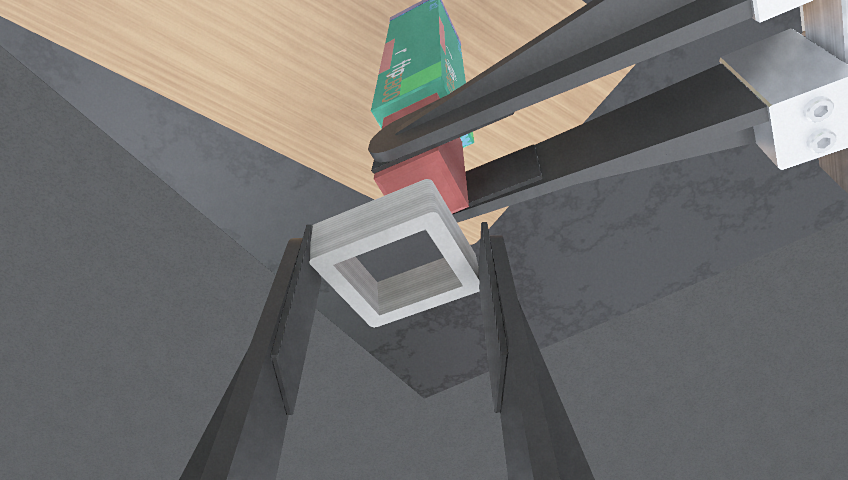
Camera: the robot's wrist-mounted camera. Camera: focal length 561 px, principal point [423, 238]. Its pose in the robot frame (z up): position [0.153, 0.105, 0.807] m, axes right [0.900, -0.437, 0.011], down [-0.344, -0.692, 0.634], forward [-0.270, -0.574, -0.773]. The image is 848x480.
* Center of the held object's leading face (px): [397, 242]
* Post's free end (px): [421, 196]
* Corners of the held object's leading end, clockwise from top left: [308, 225], [430, 176], [477, 256], [370, 295]
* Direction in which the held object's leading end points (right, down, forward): [-0.11, -0.73, 0.68]
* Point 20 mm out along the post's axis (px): [420, 245]
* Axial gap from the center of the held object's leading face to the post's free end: 13 mm
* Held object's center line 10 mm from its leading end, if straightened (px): [395, 269]
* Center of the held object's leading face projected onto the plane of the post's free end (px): [399, 211]
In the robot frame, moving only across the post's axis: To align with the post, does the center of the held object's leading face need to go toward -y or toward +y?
+y
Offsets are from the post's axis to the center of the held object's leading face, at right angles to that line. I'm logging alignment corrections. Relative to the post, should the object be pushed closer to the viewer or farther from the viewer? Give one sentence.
It should be pushed closer to the viewer.
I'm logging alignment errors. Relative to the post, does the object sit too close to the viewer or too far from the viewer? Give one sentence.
It sits too far from the viewer.
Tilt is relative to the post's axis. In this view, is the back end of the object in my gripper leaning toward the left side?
No
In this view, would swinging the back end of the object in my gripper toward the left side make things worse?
No
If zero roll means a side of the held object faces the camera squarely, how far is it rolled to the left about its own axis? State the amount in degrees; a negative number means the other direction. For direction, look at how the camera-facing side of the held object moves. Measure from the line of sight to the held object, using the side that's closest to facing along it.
21.9
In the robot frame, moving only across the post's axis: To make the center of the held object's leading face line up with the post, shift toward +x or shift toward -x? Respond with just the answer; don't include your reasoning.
+x
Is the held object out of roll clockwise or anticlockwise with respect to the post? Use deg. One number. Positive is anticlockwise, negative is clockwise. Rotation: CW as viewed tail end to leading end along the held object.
-2.4
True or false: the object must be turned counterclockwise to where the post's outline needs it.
True
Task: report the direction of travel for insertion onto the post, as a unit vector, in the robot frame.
[-0.01, -0.06, -1.00]
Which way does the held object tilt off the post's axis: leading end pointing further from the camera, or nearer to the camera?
Nearer
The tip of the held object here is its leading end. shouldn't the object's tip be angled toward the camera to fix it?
no
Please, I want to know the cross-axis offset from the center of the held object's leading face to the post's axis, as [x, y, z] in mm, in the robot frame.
[7.0, 1.7, -0.2]
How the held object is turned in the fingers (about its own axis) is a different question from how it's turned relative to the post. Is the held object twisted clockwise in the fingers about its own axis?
No
